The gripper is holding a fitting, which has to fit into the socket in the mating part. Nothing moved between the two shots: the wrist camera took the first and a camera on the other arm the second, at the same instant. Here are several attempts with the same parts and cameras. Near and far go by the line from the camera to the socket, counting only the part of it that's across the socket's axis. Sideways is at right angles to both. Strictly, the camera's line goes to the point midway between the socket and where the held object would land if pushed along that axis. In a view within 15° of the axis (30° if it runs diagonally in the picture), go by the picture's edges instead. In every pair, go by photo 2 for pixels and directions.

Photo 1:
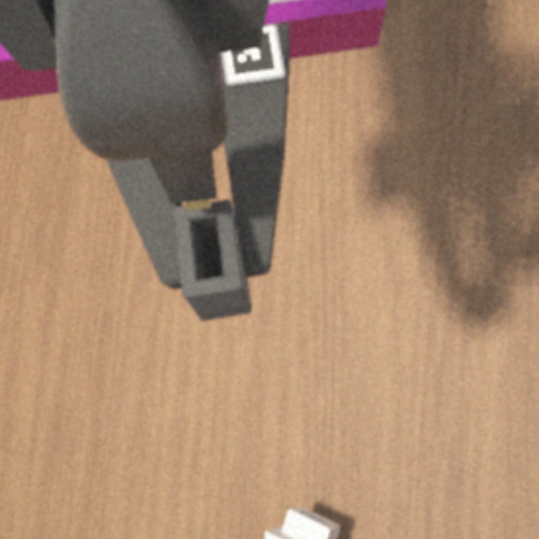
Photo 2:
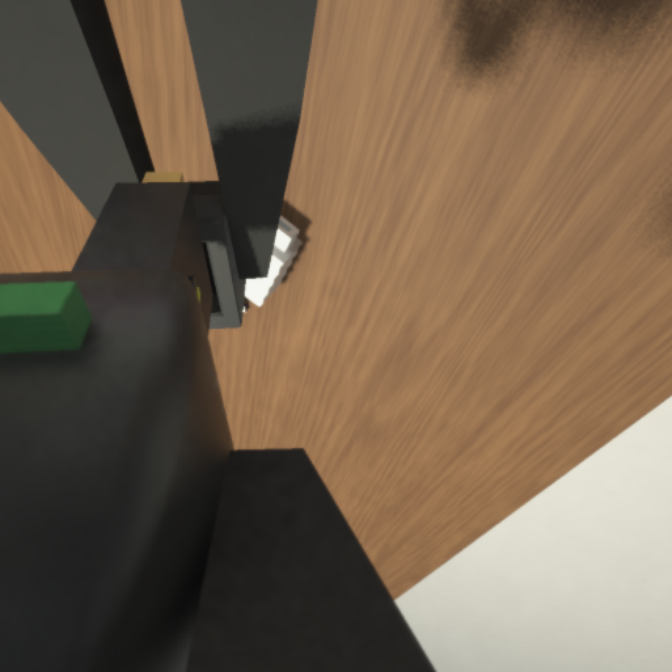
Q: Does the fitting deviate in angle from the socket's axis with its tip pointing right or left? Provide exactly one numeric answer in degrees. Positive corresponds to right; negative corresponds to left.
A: -3

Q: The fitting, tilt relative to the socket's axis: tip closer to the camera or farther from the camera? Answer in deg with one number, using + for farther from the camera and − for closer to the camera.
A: -2

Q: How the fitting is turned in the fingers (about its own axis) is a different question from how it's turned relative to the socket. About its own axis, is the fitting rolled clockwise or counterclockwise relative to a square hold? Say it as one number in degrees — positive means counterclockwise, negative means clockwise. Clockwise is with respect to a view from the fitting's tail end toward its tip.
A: 1

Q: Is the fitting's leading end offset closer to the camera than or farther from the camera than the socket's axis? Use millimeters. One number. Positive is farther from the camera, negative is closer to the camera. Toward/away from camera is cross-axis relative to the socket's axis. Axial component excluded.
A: -15

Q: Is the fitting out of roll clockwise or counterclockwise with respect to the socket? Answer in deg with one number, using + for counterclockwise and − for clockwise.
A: -2

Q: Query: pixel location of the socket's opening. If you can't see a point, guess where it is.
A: [198, 281]

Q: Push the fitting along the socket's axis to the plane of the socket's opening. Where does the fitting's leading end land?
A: [180, 204]

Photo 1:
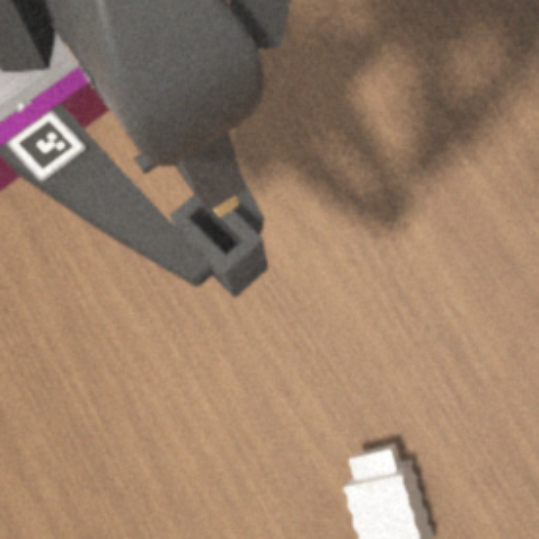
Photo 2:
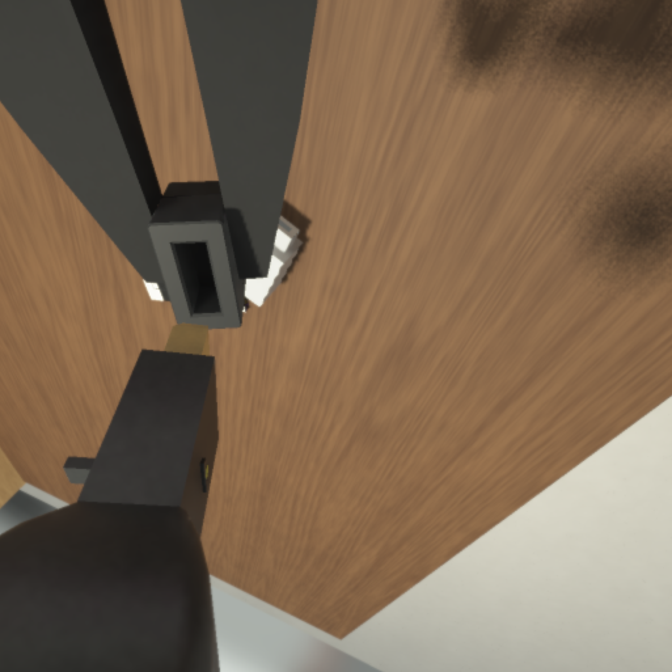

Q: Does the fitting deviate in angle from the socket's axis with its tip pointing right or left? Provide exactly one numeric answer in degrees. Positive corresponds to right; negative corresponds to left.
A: 2

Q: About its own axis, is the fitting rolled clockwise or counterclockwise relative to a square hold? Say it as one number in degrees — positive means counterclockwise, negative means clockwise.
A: 29

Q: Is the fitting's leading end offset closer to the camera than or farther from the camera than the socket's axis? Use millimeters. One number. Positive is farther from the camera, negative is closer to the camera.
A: 2

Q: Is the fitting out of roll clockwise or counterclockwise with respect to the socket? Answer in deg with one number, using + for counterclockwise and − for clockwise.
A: -9

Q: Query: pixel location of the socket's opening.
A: [198, 281]

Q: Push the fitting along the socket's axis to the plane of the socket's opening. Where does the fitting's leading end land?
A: [210, 291]

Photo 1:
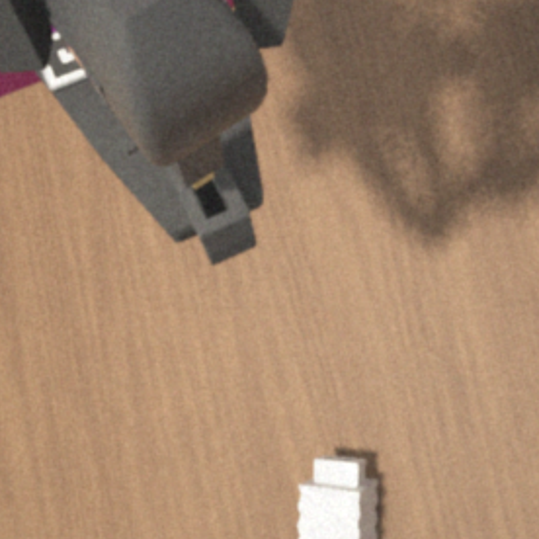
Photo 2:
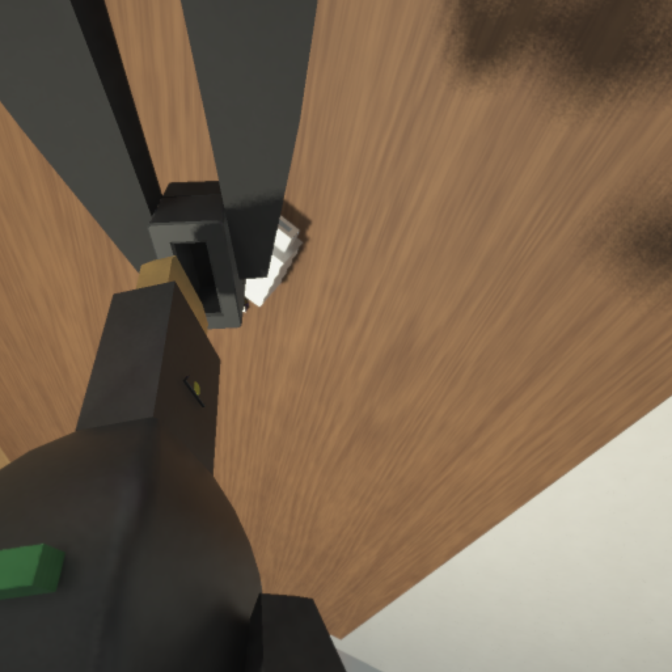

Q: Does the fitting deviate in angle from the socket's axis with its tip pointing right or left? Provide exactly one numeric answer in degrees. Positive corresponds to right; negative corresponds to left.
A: -5

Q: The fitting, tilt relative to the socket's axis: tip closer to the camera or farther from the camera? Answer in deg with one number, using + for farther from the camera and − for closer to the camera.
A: -8

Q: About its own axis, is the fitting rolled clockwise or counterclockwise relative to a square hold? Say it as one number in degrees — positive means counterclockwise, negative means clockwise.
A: 30

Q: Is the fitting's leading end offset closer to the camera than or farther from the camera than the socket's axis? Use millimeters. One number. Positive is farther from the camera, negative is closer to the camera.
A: -3

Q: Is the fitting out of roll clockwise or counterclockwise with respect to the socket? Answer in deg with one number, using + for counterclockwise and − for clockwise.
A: 10

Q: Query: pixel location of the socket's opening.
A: [198, 281]

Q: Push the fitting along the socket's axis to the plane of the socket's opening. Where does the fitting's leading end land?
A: [185, 264]

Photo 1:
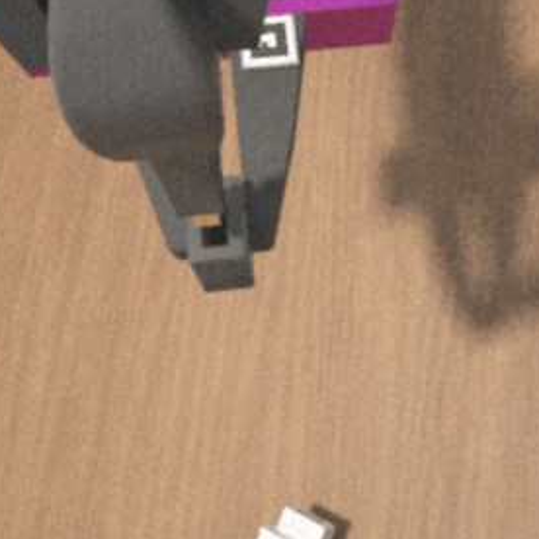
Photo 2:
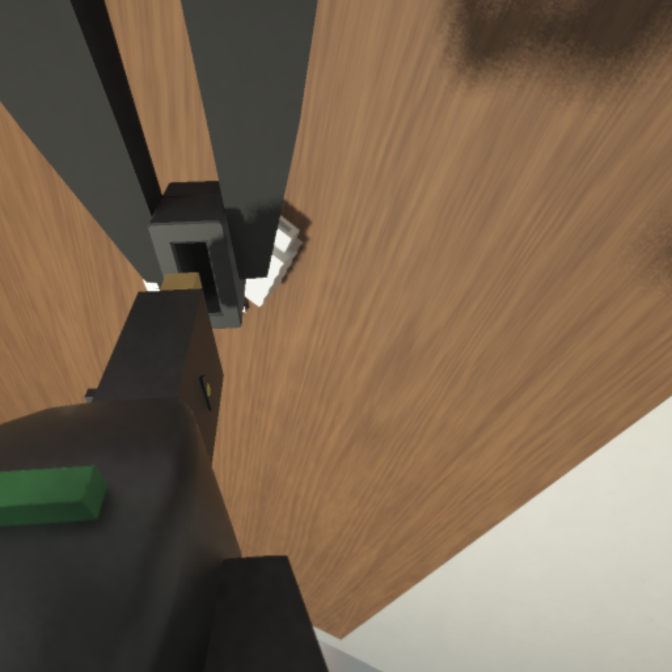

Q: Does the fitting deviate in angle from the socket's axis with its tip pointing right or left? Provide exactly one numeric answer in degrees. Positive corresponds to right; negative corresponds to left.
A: 0

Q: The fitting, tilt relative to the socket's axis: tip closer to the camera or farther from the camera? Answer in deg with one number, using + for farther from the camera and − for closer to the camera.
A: 0

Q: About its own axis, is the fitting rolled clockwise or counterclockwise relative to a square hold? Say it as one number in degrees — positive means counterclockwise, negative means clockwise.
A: 0

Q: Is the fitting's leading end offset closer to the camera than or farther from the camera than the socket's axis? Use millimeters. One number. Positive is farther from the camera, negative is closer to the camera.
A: 0

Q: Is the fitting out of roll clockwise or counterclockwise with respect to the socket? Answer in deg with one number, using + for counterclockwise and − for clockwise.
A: 0

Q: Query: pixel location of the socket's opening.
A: [198, 281]

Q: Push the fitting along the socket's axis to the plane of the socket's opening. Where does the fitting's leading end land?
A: [198, 281]

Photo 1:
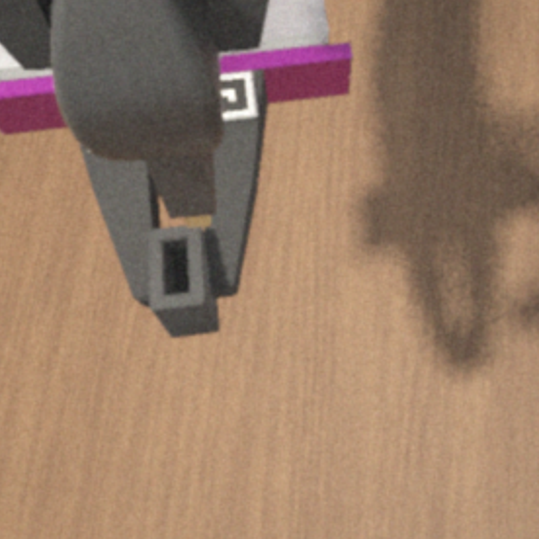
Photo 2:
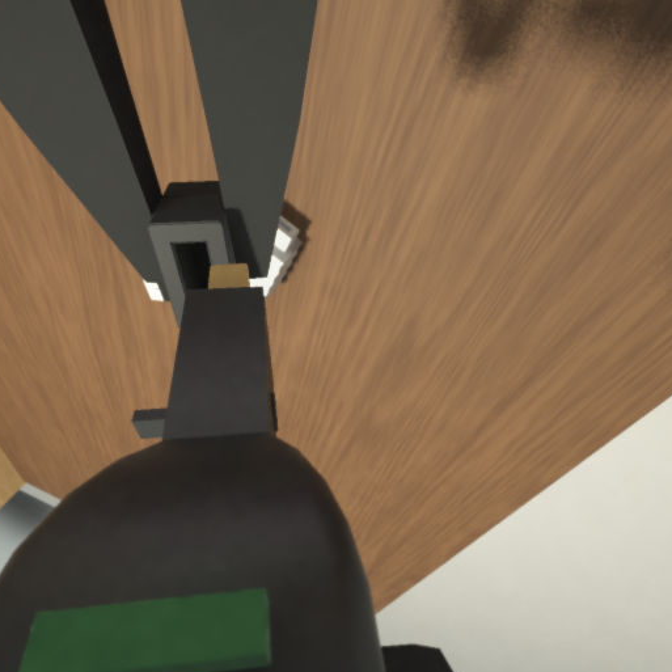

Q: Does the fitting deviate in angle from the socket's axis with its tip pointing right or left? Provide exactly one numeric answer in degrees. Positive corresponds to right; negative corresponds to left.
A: -3

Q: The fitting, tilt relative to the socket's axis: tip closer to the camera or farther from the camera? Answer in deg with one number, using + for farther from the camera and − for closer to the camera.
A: -2

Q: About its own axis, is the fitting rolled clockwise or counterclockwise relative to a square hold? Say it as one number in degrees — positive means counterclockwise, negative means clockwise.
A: 0

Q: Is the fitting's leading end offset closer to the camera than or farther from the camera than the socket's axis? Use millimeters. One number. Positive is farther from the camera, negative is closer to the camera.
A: -11

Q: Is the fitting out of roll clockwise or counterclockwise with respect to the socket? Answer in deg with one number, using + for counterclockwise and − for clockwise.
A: -1

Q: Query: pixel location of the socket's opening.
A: [198, 281]

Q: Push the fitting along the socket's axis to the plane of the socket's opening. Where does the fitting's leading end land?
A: [242, 248]
